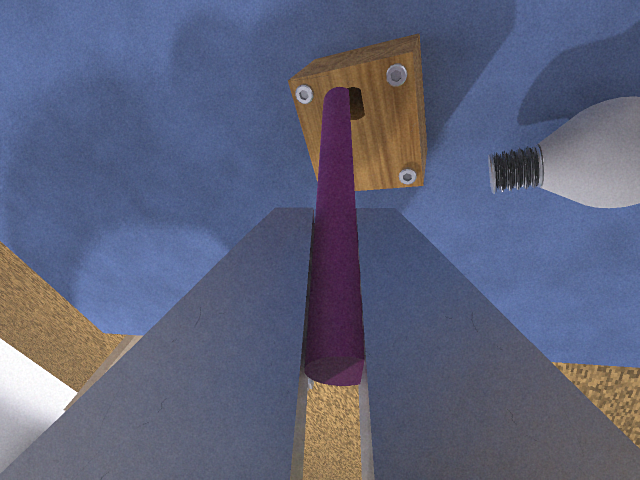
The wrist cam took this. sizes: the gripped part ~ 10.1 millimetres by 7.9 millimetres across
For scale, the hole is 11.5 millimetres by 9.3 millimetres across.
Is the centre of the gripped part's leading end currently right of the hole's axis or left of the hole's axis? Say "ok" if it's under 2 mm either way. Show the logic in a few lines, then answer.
Tip at [339, 103], hole at [353, 104]
Gap along the axis ≈ 15.6 mm
Pushed straight in, it lands at [349, 88]
Its miss has a component of 4.2 px left
Scale that way ≈ 2.77 px/mm
Offset = 4.2 / 2.77 = 1.5 mm
Answer: ok
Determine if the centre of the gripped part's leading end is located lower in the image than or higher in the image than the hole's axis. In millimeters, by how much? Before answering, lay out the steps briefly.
Tip at [339, 103], hole at [353, 104]
Gap along the axis ≈ 15.6 mm
Pushed straight in, it lands at [349, 88]
Its miss has a component of 15.2 px up in the image
Scale that way ≈ 2.94 px/mm
Offset = 15.2 / 2.94 = 5.2 mm
Answer: 5.2 mm higher
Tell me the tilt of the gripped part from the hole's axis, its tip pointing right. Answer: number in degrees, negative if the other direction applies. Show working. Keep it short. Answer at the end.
Tip at [339, 103]
50 mm back along its center line: [339, 206]
If it were straight, that would be at [280, 183]
The difference has a component of 57.4 px right
At about 4.65 px/mm, that's 57.4 / 4.65 = 12.3 mm
Its back end leans asin(12.3 / 50) = 14° that way, so its tip points left
Answer: -14
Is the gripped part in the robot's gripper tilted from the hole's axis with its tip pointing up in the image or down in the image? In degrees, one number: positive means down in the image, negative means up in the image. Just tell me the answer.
-5
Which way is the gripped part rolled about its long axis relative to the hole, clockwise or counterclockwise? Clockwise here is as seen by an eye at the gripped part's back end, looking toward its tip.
Clockwise
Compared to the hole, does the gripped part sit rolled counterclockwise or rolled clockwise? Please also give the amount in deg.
15° clockwise
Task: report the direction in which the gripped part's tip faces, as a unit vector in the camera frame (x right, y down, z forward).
[0.04, -0.72, 0.69]
